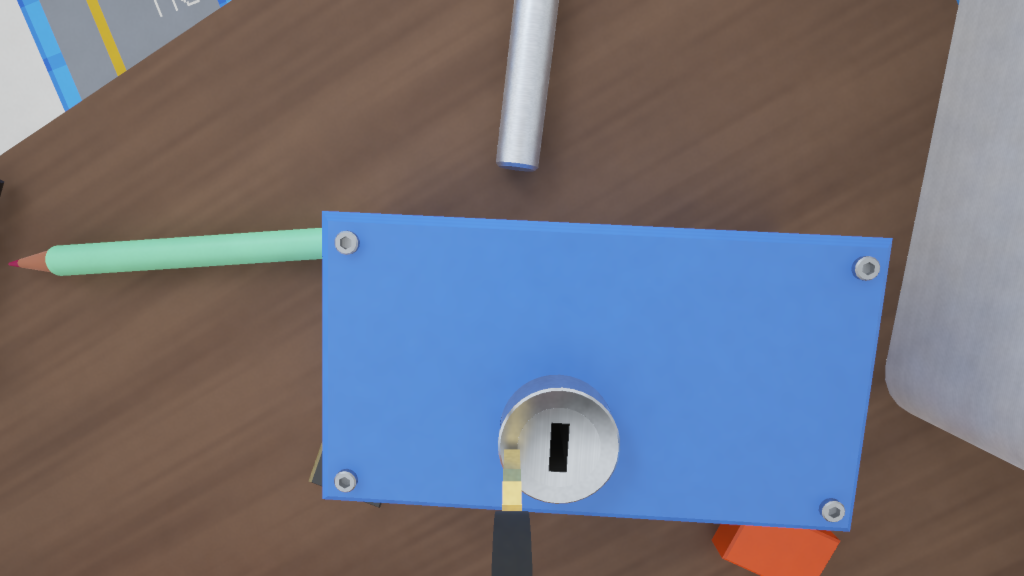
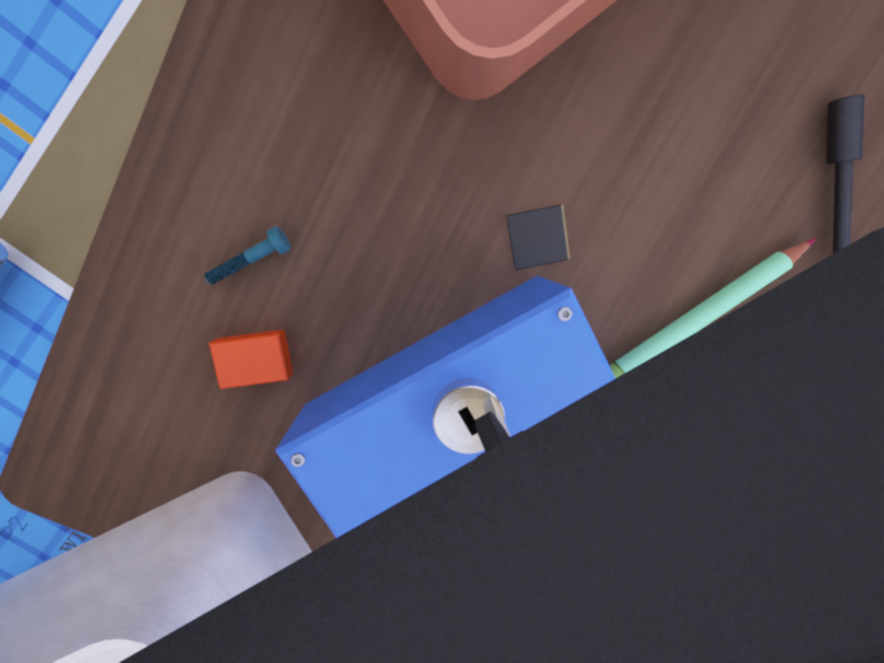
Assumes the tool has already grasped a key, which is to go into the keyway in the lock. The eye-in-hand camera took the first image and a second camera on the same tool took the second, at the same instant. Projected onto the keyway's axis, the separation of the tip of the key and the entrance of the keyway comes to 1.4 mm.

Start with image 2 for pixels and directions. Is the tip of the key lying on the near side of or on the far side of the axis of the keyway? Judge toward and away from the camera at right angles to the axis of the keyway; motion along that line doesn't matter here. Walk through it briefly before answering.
Image 2: leading end at [492, 405], keyway at [469, 421]
Image 1: leading end at [511, 456], keyway at [559, 447]
Let g be the gap along the axis, d the offset away from image 2's camera, and s the offset to the right in image 2
s ≈ 7.7 mm
In image 2 it looks -2.5 mm out along the axis: 0.4 g + 0.91 d - 0.06 s = -2.5
In image 1 it looks 0.5 mm out along the axis: 0.43 g - 0.85 d - 0.32 s = 0.5
Solving: g = 1.3 mm, d = -2.8 mm
Final answer: Near side

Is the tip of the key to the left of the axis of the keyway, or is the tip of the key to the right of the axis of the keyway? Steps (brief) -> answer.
Leading end at [492, 405], keyway at [469, 421]
Gap along the axis ≈ 1.4 mm
Pushed straight in, it lands at [491, 404]
Its miss has a component of 26.4 px right
Scale that way ≈ 3.43 px/mm
Offset = 26.4 / 3.43 = 7.7 mm
Final answer: Right

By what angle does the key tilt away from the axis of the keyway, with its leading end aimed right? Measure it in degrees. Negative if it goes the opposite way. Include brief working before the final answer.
Leading end at [492, 405]
20 mm back along its center line: [500, 433]
If it were straight, that would be at [505, 435]
The difference has a component of 3.3 px left
At about 4.07 px/mm, that's 3.3 / 4.07 = 0.8 mm
Its rear end leans asin(0.8 / 20) = 2° that way, so its leading end points right
Final answer: 2

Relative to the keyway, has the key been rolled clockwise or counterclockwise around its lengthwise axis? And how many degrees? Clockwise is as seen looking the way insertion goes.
Counterclockwise, 3°

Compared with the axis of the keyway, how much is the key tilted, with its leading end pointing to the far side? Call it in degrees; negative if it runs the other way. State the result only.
2

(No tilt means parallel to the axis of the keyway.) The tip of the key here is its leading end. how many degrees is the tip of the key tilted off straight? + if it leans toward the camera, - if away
-2°

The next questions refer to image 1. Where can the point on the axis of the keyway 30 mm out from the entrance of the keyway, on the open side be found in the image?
[575, 563]

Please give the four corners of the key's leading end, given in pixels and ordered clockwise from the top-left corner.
[504, 449], [519, 449], [519, 463], [504, 463]

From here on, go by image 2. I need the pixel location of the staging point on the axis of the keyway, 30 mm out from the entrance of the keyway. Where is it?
[483, 472]

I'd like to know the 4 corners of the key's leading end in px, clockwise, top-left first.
[486, 404], [494, 399], [498, 406], [490, 411]

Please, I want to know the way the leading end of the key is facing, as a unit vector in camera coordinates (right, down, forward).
[0.00, -0.18, 0.98]

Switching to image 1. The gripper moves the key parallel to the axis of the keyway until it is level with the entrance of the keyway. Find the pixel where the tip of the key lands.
[512, 452]

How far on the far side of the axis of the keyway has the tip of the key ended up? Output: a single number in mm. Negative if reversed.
0.7
